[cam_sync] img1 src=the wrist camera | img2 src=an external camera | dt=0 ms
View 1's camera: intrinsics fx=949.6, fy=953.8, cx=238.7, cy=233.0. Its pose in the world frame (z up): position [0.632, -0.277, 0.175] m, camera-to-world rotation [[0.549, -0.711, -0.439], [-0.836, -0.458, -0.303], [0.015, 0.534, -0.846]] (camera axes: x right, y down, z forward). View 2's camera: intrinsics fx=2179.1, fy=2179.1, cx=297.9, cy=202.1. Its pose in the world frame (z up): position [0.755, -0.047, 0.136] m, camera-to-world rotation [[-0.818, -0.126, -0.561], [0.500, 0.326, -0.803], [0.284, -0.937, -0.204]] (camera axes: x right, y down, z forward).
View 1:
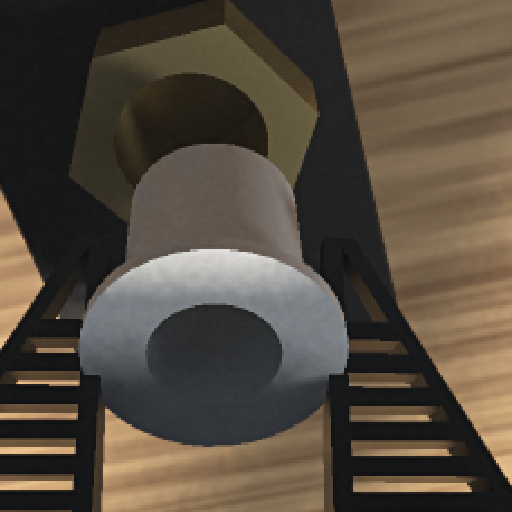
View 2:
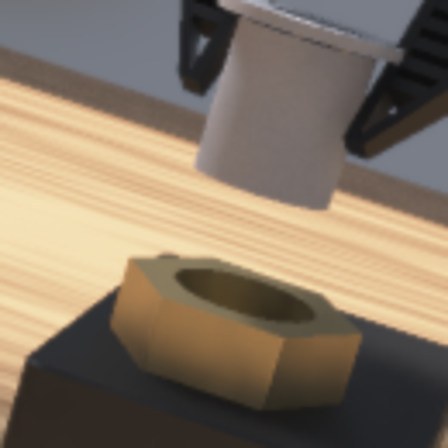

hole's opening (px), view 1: [191, 145]
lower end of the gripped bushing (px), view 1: [213, 214]
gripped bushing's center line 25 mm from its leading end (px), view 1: [214, 349]
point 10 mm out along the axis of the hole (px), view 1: [189, 180]
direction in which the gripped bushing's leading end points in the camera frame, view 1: [-0.02, -0.59, 0.80]
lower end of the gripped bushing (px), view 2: [261, 187]
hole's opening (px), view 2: [245, 295]
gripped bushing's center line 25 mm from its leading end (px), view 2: [312, 26]
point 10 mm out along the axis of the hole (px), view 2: [263, 232]
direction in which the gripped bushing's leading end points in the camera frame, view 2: [-0.31, 0.94, 0.13]
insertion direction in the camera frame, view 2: [-0.28, 0.94, 0.20]
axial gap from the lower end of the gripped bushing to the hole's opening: 15.8 mm
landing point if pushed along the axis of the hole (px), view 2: [231, 285]
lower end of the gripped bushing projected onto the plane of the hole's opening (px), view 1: [214, 156]

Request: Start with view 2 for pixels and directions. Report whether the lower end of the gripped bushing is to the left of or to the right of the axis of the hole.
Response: left

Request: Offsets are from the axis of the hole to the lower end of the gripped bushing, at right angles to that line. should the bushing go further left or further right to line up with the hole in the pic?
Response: further right

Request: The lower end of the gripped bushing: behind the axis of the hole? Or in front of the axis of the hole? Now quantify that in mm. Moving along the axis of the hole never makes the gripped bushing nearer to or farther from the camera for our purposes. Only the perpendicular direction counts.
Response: behind, 2.9 mm

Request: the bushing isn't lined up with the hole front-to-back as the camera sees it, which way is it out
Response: back, away from the camera

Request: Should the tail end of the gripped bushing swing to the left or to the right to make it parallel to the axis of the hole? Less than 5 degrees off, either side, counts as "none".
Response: none

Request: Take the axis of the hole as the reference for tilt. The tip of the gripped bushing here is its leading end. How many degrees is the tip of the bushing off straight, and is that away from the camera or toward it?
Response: 4°, toward the camera

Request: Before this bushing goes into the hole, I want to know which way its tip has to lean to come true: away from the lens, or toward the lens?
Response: Away from the lens
